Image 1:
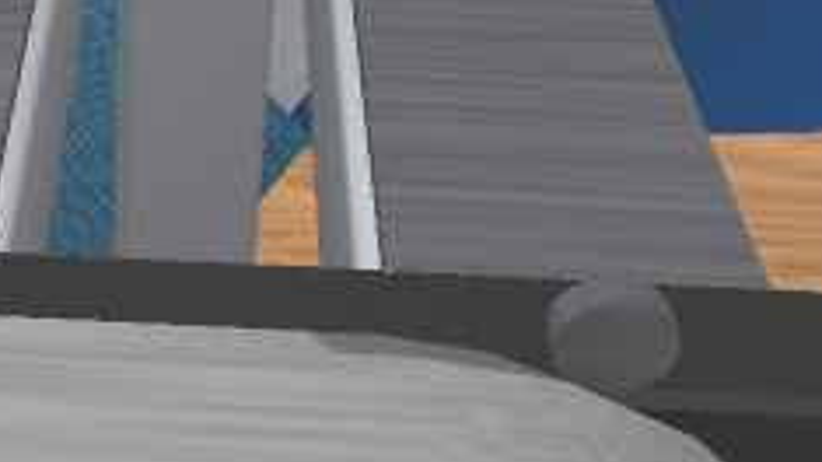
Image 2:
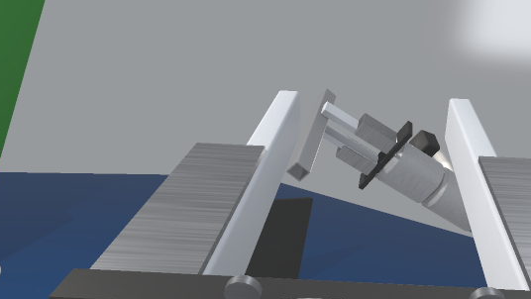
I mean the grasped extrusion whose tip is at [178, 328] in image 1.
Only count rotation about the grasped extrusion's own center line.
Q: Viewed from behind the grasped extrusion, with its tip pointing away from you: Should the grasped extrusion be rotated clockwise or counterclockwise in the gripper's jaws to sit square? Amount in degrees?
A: Clockwise, 9 degrees

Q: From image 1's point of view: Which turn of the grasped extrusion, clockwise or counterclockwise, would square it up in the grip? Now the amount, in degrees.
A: Clockwise, 9 degrees

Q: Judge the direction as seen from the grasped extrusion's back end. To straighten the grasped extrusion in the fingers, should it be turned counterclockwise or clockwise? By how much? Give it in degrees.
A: Clockwise, 9 degrees
